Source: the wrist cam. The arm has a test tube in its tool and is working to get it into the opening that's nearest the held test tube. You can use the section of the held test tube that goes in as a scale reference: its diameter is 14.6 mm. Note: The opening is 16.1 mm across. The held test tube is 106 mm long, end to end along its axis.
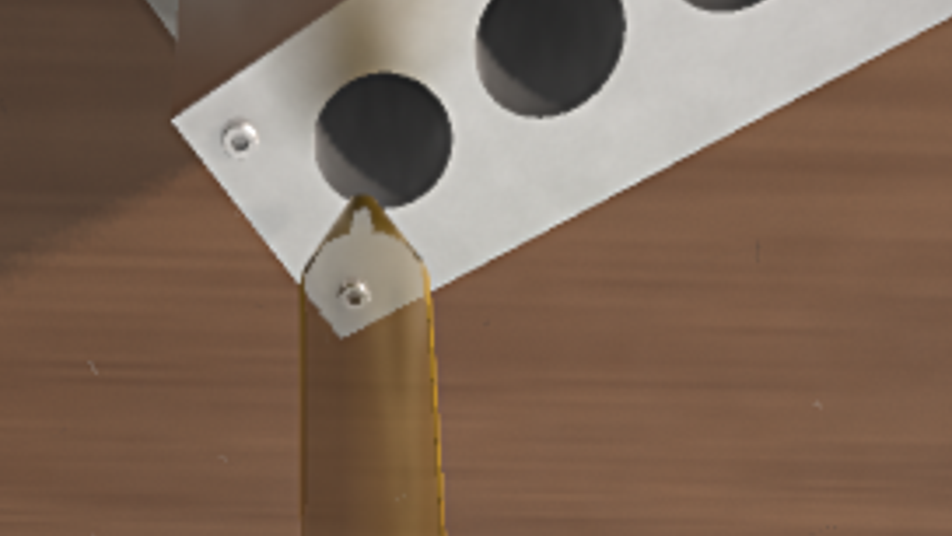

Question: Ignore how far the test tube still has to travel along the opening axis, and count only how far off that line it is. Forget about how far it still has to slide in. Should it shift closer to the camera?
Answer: Yes

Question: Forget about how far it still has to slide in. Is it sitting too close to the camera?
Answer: No

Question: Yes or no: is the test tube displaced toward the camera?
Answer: No

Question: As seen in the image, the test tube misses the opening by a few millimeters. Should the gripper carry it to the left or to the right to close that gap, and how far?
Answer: To the right, 2.6 mm
